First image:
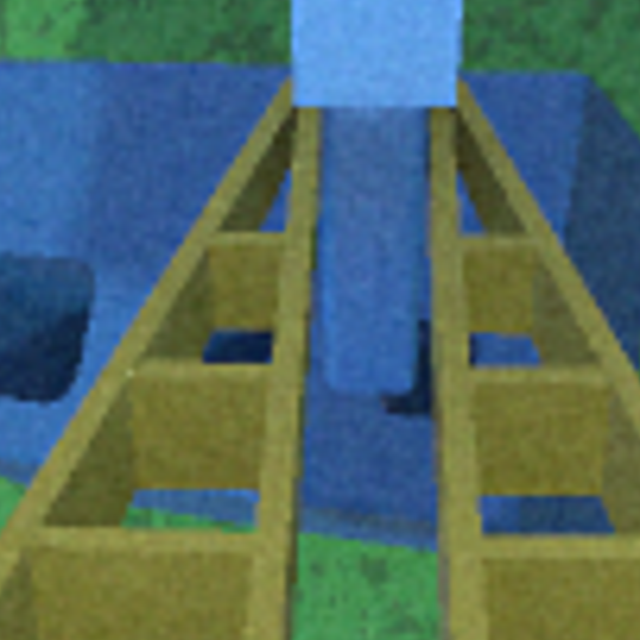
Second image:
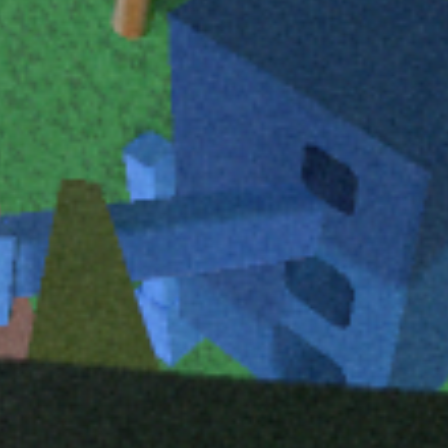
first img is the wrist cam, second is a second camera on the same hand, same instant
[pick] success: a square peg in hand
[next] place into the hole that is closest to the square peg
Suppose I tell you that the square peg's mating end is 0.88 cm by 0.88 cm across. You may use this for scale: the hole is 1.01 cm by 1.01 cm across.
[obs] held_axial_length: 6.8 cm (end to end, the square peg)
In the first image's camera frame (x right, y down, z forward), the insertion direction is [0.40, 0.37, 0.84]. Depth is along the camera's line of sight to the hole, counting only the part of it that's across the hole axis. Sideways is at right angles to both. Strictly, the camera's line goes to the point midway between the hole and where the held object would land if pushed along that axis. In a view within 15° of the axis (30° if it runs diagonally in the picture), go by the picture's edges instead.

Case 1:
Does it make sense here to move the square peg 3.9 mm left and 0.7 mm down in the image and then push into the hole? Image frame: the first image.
Not yet. That move goes the wrong way. Tilt the square peg's rear end 22 deg left and 16 deg down in the image, pivoting on its tip. Turn it 14 deg clockwise, as seen from its rear end. Shift the square peg 3.9 mm right and 0.7 mm down in the image. Then slide it straight in.
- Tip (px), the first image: (371, 354)
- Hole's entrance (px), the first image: (428, 369)
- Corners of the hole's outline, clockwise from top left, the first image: (391, 318), (482, 325), (465, 422), (374, 412)
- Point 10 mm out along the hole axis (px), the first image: (390, 346)
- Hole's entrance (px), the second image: (329, 179)
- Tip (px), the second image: (303, 219)
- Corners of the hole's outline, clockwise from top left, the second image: (304, 138), (359, 173), (353, 220), (300, 185)
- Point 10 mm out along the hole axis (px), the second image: (284, 218)
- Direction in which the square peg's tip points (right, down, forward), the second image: [0.91, -0.10, 0.40]
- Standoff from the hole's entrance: 5.5 mm
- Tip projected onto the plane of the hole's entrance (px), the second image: (327, 198)
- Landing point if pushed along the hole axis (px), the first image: (392, 366)
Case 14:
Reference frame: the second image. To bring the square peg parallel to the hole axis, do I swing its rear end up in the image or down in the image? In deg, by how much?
27 deg down
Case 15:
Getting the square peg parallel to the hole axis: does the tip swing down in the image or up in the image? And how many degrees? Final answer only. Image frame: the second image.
27 deg up
